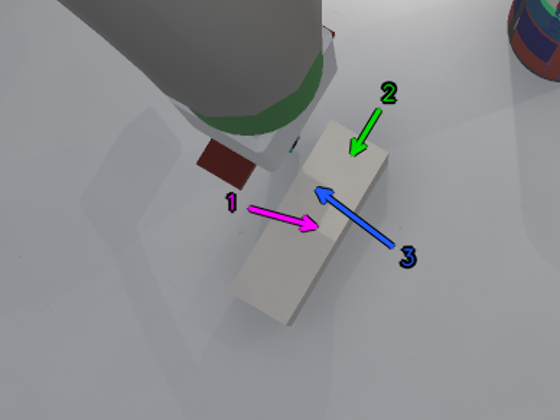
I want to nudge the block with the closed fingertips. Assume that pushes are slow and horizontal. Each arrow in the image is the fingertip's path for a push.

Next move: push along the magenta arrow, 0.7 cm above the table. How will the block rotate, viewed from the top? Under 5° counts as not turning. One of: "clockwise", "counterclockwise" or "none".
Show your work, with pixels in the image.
The push goes from (250, 208) to (314, 226).
In the image, it goes mostly right.
The center of mass is at (310, 225).
The push's line passes through the center of mass.
Pushing right, through the center of mass, slides it with almost no turn.
Answer: none
